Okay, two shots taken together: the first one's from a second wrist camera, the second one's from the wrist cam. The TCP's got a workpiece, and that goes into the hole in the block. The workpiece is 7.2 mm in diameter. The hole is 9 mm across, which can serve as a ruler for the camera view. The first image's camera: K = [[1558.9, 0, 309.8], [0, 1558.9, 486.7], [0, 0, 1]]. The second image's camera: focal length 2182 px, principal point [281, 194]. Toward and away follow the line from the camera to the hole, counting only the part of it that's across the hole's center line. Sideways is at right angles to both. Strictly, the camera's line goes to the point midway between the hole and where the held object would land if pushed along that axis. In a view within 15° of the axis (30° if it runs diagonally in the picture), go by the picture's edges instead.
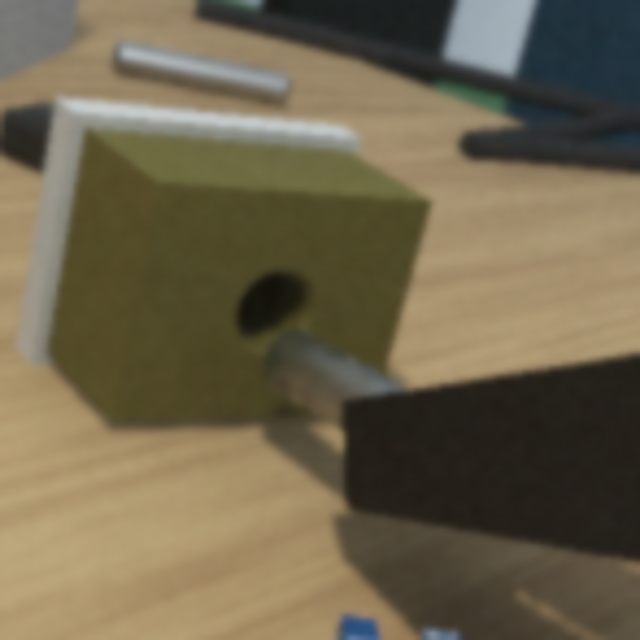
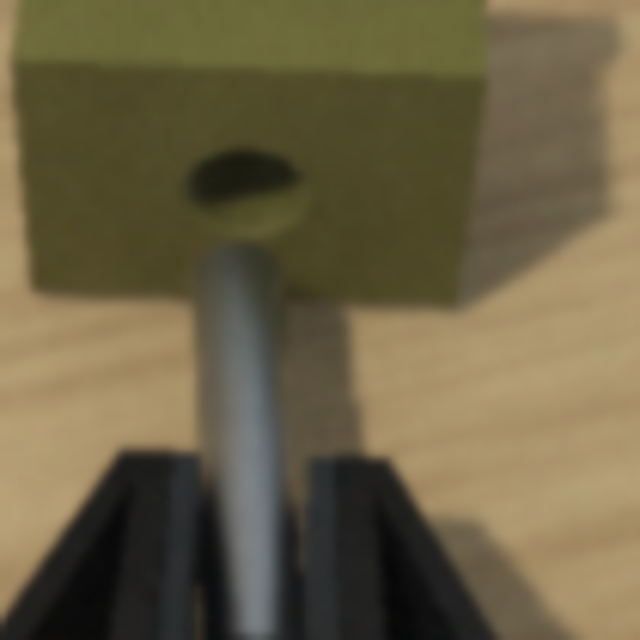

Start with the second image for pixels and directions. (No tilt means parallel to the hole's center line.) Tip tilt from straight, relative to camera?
5° away from the camera.

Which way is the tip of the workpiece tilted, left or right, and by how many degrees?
Left, 4 degrees

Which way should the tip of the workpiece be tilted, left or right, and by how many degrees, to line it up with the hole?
Right, 4 degrees

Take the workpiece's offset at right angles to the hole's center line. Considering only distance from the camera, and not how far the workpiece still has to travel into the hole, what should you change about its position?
Move it closer to the camera

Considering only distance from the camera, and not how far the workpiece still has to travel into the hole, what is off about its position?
It is too far from the camera
